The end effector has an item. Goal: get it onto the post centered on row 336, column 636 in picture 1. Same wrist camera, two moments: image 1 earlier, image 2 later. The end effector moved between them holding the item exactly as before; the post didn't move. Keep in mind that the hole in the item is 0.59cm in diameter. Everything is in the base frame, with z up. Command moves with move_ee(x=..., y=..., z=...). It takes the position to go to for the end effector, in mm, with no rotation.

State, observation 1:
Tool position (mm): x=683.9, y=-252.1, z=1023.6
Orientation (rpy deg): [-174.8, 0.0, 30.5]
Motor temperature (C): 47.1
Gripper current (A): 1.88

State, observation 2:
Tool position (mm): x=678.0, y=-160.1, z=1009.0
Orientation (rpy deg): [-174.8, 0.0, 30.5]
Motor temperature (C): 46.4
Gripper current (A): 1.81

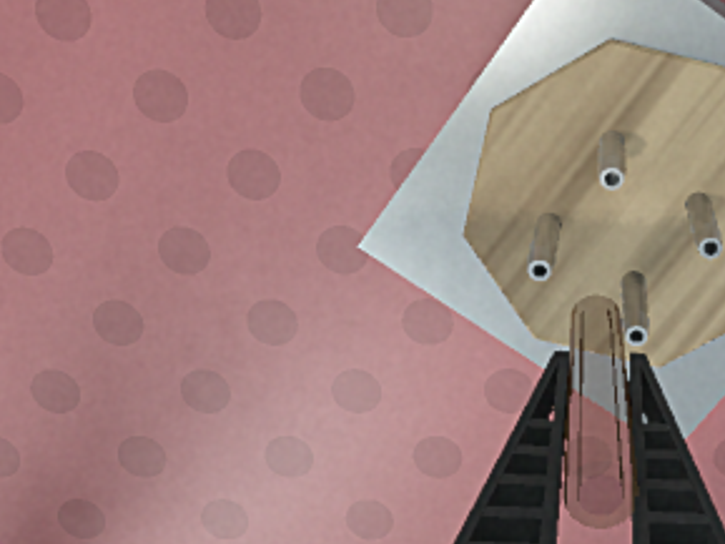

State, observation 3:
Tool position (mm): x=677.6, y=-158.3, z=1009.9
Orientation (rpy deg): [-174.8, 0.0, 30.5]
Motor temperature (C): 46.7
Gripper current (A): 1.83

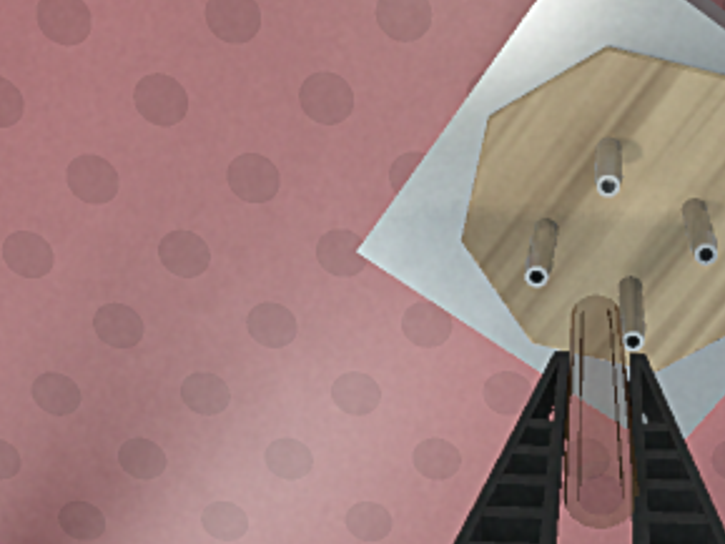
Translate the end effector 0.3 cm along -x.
move_ee(x=674.6, y=-158.3, z=1009.9)

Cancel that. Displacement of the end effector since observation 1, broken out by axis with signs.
x=-6.3, y=93.8, z=-13.7

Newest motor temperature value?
46.7 C
